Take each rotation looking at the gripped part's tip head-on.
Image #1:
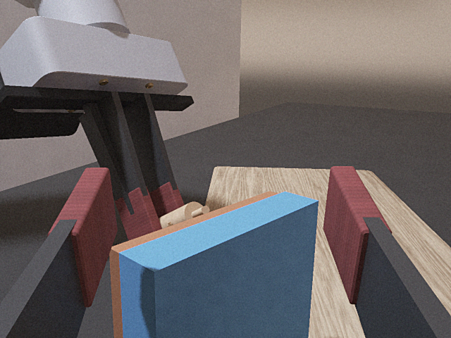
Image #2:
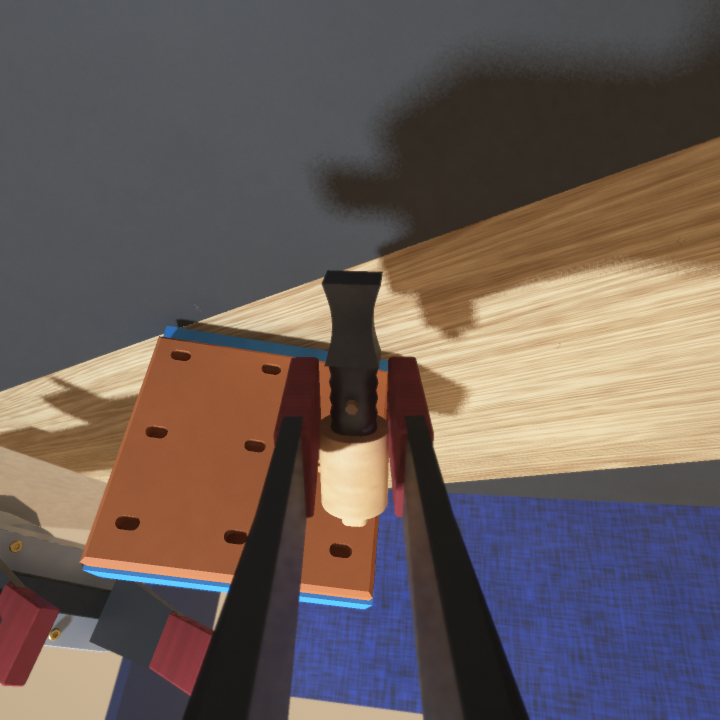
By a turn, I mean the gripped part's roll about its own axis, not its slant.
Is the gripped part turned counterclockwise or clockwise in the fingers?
Counterclockwise
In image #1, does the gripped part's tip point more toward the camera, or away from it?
Toward
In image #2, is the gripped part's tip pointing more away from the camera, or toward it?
Away
